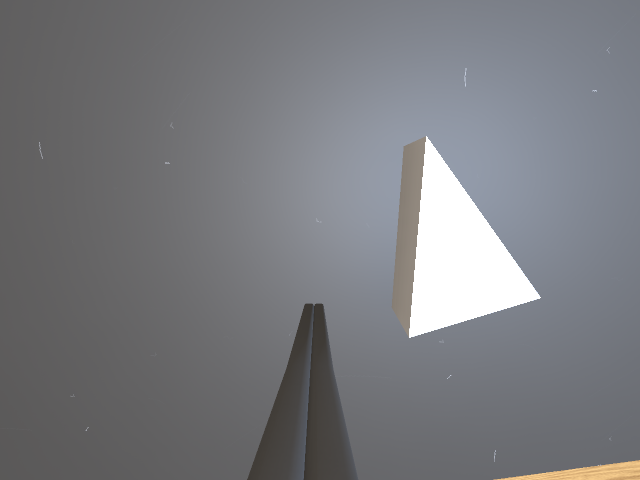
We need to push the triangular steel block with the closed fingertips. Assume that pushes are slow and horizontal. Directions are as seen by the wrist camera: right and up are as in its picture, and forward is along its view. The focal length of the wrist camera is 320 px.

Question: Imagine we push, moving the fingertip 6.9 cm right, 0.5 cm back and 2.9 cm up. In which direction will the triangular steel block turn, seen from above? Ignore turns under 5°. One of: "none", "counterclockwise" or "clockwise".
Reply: none

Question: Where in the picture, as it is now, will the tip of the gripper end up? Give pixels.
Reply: (464, 248)

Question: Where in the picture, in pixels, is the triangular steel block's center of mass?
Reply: (443, 252)

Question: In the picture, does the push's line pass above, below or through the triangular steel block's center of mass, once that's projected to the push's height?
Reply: Through it

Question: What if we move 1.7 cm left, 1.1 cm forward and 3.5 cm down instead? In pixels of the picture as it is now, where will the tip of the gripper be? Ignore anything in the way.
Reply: (280, 373)

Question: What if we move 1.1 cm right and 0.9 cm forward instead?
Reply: (336, 305)
